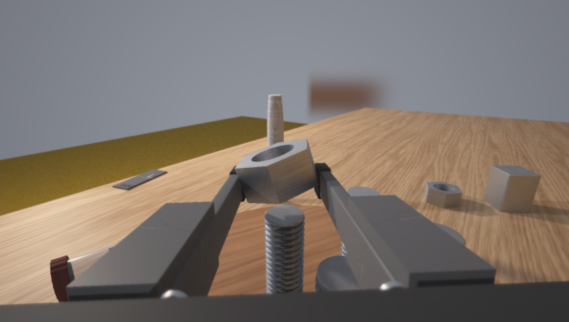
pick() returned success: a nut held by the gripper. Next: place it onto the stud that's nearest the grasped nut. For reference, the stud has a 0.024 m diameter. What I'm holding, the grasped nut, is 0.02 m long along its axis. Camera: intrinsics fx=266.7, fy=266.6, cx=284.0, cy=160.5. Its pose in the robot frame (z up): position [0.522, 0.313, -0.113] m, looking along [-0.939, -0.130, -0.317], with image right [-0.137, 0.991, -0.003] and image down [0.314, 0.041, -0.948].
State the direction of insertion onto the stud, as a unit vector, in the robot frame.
[0.00, 0.00, -1.00]

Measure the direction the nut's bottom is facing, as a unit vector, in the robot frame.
[-0.01, 0.29, -0.96]

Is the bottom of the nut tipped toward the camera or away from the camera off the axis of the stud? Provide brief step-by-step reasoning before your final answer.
Bottom at [283, 186]
20 mm back along its center line: [272, 153]
If it were straight, that would be at [283, 152]
The difference has a component of 0.4 px away from the camera
At about 0.54 px/mm, that's 0.4 / 0.54 = 0.7 mm
Its top leans asin(0.7 / 20) = 2° that way, so its bottom points toward the camera
Answer: Toward

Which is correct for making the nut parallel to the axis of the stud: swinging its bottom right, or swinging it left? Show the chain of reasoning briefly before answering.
Bottom at [283, 186]
20 mm back along its center line: [272, 153]
If it were straight, that would be at [283, 152]
The difference has a component of 10.8 px left
At about 1.85 px/mm, that's 10.8 / 1.85 = 5.8 mm
Its top leans asin(5.8 / 20) = 17° that way, so its bottom points right
Answer: Left

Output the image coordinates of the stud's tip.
[284, 213]

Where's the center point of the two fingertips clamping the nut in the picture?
[280, 178]

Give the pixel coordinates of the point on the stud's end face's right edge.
[303, 213]

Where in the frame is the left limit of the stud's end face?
[265, 213]

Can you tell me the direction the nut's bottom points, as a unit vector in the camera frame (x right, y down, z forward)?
[0.29, 0.92, 0.27]

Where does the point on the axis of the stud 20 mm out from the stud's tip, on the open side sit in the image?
[284, 181]

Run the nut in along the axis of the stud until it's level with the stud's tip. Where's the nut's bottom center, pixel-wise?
[283, 213]
